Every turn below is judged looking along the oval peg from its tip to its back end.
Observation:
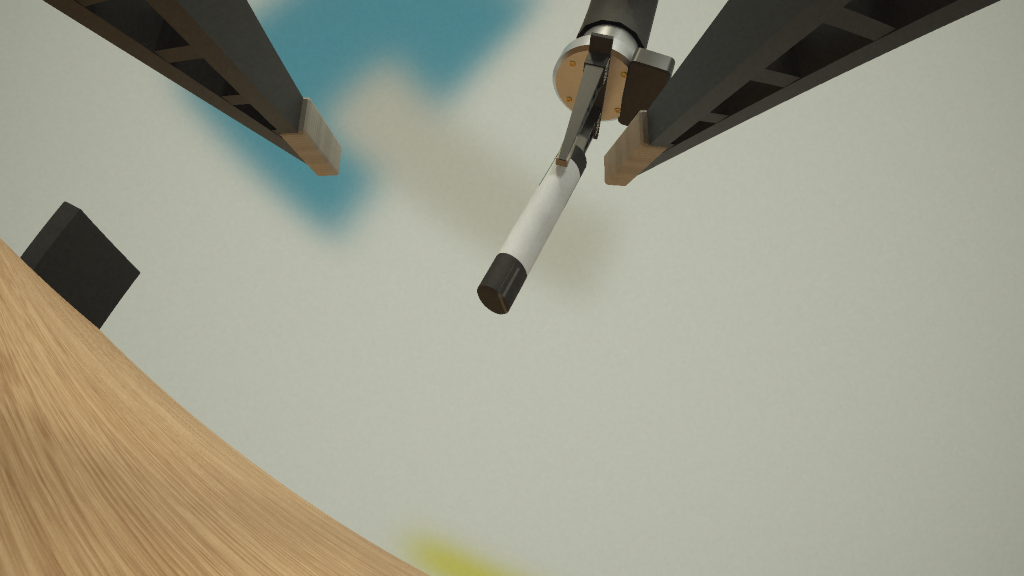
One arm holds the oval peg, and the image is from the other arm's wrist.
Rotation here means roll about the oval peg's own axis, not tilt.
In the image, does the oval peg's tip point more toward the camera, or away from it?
toward
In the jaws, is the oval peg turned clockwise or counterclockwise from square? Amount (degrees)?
13° counterclockwise
